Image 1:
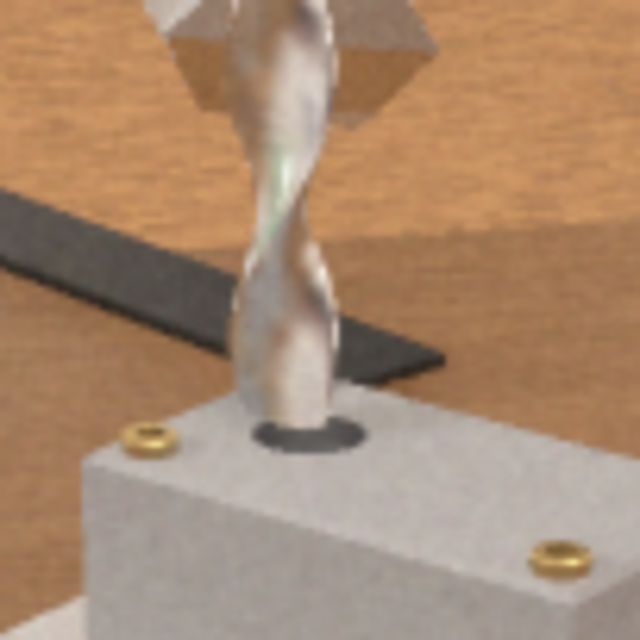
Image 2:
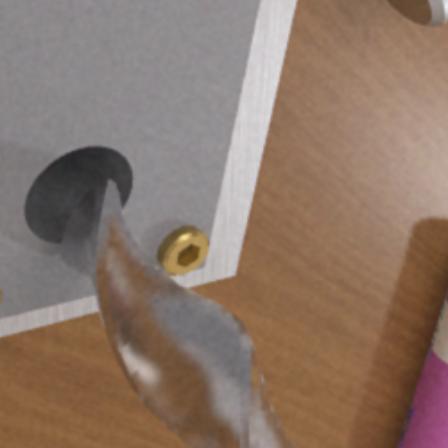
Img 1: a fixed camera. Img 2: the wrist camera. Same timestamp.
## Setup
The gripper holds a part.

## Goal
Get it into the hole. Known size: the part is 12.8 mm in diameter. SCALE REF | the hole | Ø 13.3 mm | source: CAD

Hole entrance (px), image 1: (309, 434)
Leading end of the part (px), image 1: (284, 416)
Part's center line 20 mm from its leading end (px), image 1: (281, 248)
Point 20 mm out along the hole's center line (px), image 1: (311, 269)
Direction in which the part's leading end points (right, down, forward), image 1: [0.02, 0.94, 0.33]
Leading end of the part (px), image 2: (89, 224)
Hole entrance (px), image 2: (80, 195)
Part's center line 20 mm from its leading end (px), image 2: (170, 331)
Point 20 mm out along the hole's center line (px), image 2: (169, 291)
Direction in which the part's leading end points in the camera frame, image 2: [-0.64, -0.53, 0.55]
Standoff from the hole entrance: 1.7 mm
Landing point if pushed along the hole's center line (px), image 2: (82, 216)
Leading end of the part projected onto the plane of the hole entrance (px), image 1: (284, 429)
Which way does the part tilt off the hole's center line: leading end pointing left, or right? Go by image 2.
Right
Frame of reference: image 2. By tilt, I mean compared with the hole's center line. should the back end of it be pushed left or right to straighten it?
right
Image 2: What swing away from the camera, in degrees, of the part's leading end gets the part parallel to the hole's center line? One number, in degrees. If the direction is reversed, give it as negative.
1.2
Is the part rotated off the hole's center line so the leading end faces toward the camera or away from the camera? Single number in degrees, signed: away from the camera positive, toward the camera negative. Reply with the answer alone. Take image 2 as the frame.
-1.2
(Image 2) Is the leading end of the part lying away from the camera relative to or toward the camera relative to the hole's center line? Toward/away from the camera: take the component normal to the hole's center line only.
Away
